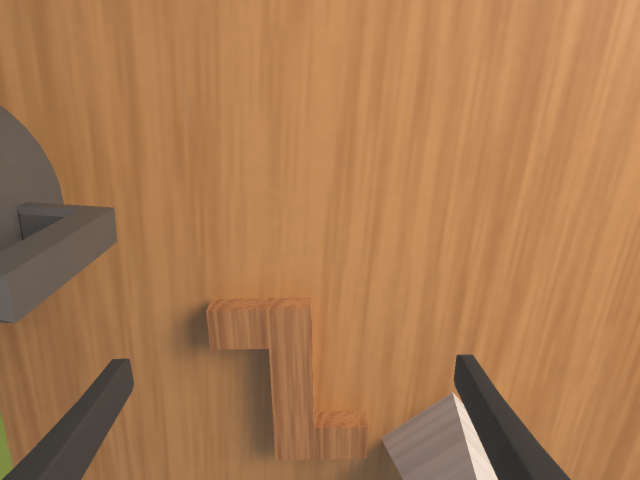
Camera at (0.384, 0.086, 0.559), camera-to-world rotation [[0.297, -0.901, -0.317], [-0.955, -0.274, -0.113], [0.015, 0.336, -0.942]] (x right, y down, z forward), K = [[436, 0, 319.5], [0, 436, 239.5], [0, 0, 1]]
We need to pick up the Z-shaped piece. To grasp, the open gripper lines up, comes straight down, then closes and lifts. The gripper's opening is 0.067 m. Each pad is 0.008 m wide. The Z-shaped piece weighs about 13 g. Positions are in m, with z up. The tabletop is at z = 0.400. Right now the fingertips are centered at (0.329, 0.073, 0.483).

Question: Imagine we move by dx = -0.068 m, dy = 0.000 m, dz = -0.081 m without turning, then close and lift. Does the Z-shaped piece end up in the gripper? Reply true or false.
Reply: true
